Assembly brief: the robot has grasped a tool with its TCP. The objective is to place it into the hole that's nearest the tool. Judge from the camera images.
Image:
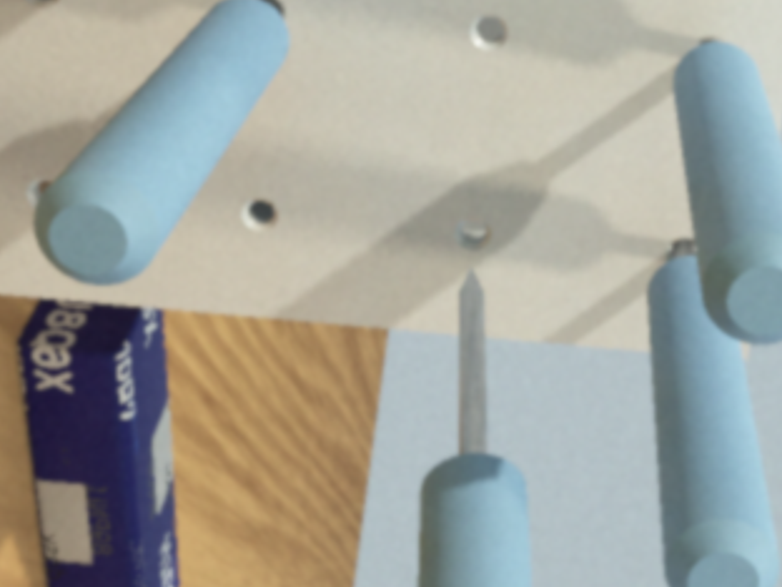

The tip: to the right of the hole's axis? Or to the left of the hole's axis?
right
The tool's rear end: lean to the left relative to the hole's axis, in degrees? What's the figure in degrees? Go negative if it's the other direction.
-7.3
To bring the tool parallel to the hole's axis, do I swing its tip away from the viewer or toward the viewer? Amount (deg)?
11.9° away
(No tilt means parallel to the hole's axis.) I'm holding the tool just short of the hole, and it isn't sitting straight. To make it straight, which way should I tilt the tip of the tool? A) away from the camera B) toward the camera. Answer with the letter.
A
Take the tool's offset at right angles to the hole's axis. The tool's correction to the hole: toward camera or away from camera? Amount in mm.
Away from camera, 4.4 mm.
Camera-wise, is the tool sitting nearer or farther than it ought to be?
nearer
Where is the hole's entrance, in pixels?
(472, 234)
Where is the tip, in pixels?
(471, 269)
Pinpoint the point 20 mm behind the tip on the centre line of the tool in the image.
(472, 391)
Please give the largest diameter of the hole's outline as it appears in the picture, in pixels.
26
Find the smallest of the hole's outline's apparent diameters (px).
24
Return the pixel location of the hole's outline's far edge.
(470, 245)
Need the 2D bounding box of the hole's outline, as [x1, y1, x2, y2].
[459, 222, 486, 246]
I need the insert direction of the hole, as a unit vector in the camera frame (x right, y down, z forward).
[0.00, -0.30, 0.95]
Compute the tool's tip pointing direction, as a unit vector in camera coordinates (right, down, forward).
[-0.09, -0.51, 0.86]
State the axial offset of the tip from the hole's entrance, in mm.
18.9
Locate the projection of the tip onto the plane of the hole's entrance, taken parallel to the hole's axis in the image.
(483, 204)
